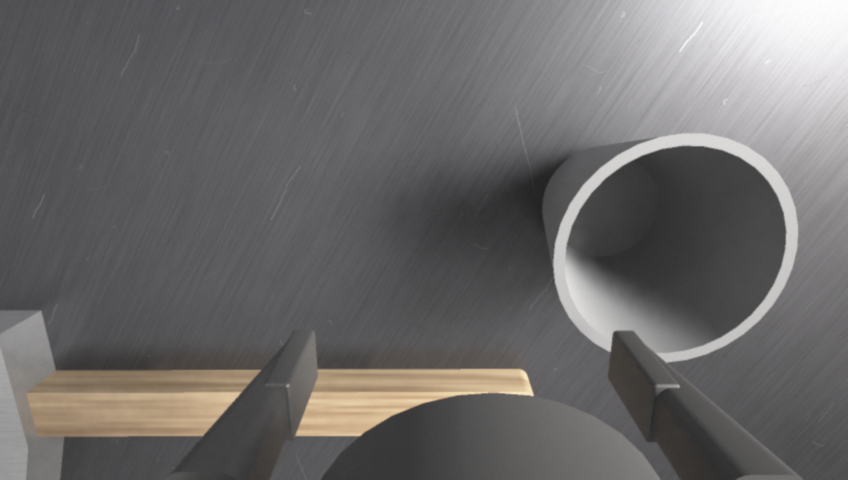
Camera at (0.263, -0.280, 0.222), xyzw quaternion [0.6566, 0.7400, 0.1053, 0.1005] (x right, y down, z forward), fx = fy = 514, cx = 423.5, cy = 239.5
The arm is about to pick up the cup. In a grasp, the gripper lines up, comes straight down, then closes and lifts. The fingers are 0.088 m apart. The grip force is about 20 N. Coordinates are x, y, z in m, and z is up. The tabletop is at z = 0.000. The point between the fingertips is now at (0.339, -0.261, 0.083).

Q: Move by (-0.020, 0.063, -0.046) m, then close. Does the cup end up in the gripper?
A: Yes

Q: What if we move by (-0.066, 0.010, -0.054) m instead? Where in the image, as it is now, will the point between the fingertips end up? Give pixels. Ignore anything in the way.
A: (506, 122)

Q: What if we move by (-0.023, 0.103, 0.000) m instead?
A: (821, 323)
